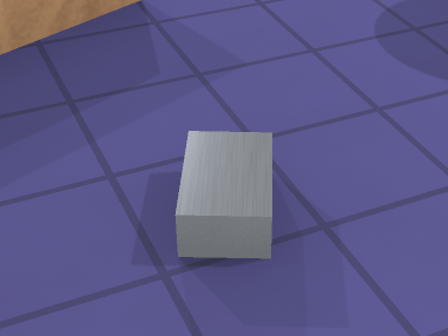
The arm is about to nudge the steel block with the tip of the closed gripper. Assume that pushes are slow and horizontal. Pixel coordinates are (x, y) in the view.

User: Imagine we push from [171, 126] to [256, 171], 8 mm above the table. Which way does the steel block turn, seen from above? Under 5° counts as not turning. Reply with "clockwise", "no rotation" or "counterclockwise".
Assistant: clockwise
